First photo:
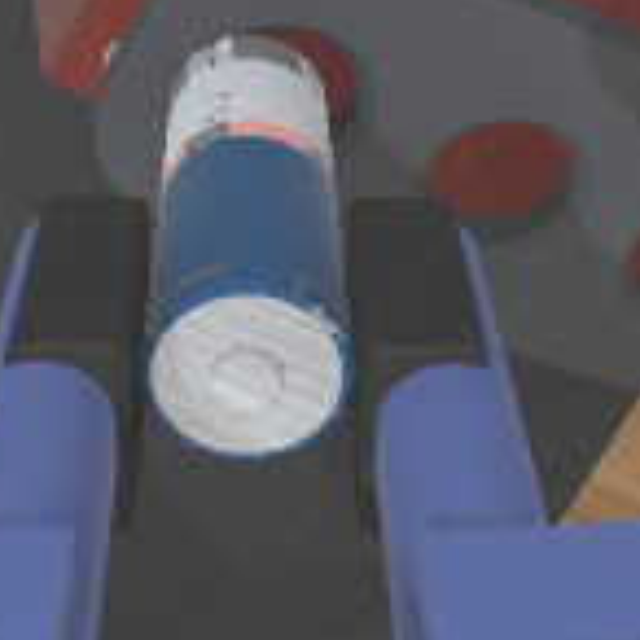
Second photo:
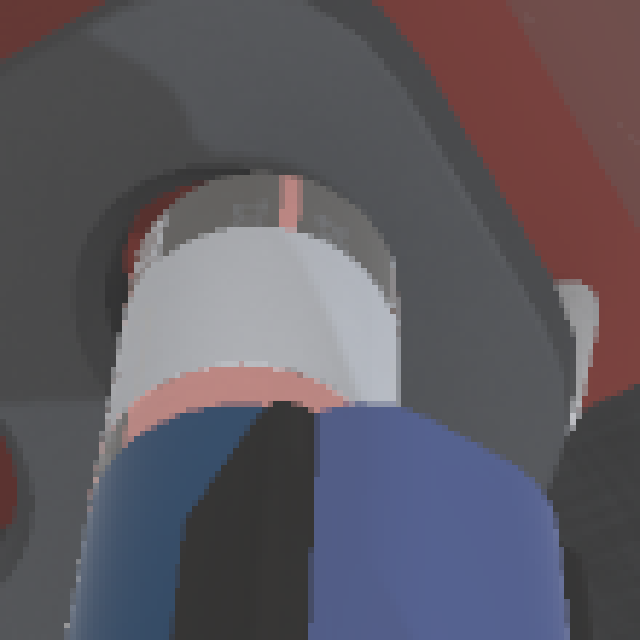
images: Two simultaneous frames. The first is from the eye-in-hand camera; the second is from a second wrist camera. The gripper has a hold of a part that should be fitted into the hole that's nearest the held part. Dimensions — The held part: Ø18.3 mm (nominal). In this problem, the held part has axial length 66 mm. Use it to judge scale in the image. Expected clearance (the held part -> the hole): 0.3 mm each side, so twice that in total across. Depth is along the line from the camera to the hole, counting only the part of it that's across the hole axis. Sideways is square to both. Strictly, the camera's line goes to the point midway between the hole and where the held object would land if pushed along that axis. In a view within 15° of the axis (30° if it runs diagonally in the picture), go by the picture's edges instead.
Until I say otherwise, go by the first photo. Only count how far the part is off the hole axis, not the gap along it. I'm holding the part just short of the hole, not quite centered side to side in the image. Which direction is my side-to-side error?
Leftward.

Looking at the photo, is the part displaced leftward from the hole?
Yes

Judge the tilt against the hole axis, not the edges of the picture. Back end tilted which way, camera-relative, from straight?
Toward the camera.

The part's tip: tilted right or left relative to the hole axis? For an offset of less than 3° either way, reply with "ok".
ok
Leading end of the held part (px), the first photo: x=248, y=105
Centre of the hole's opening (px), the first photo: x=282, y=105
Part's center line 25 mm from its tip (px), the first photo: x=247, y=191
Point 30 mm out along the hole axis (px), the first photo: x=291, y=253
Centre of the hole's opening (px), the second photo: x=227, y=315
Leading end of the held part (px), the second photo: x=264, y=290
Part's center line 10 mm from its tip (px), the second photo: x=258, y=361
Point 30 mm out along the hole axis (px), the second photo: x=117, y=516
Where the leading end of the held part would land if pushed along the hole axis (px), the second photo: x=268, y=281
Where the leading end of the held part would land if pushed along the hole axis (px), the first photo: x=248, y=98

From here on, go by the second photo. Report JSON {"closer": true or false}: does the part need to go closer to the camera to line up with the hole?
{"closer": false}

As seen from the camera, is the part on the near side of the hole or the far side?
near
